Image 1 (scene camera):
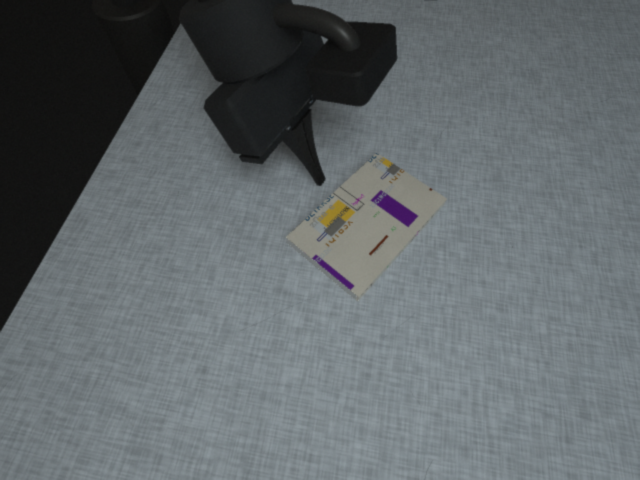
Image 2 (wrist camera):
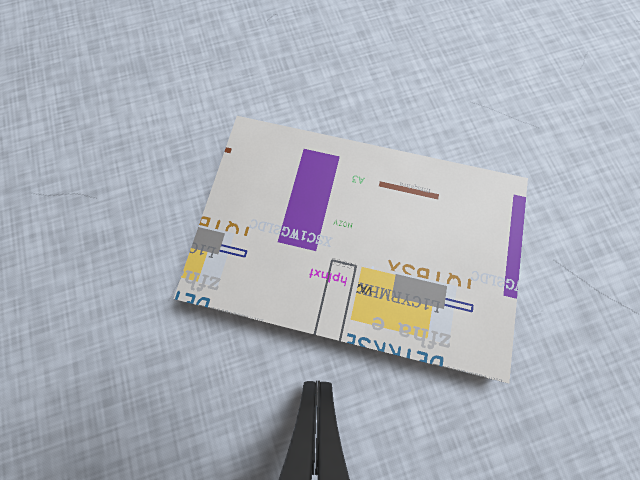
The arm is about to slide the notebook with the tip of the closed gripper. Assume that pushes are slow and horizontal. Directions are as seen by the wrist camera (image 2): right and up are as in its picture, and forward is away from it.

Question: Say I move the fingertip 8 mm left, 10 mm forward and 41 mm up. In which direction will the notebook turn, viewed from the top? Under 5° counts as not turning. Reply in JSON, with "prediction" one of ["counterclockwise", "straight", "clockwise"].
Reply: {"prediction": "clockwise"}
